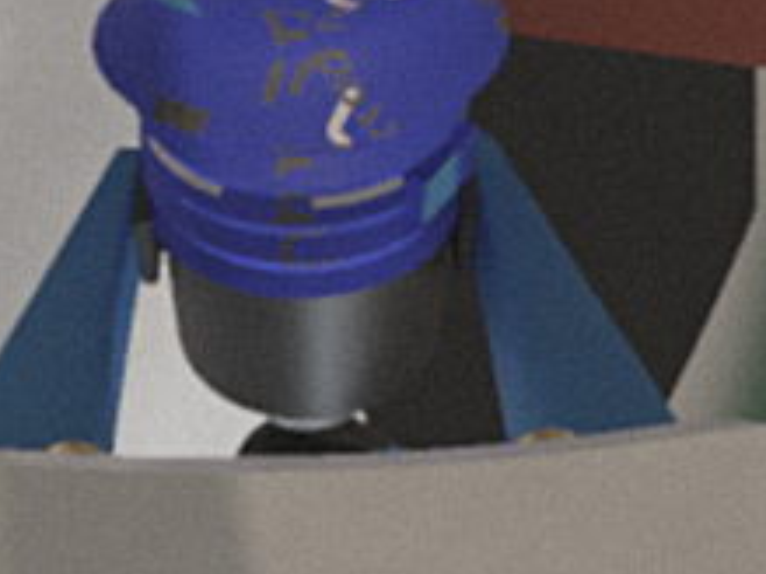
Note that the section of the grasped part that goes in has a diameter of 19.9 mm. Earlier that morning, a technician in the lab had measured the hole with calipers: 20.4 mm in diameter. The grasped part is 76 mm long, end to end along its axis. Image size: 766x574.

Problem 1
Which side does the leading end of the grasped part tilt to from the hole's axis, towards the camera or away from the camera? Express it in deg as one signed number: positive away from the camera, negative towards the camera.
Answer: 0
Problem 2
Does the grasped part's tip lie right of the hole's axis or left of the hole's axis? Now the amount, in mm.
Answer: right, 0.1 mm
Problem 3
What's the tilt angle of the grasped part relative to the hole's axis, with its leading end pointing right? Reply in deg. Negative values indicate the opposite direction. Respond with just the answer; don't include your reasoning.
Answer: 0
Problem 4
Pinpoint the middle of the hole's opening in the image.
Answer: (311, 466)
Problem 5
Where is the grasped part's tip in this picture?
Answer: (309, 377)
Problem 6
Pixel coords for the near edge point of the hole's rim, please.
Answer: (313, 519)
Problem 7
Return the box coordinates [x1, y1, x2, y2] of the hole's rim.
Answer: [248, 417, 375, 519]
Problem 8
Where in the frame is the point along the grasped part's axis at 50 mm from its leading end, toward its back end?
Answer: (301, 96)
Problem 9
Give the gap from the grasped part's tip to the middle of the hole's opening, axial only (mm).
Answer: 23.8 mm
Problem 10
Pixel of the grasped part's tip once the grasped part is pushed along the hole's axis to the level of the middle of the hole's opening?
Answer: (312, 467)
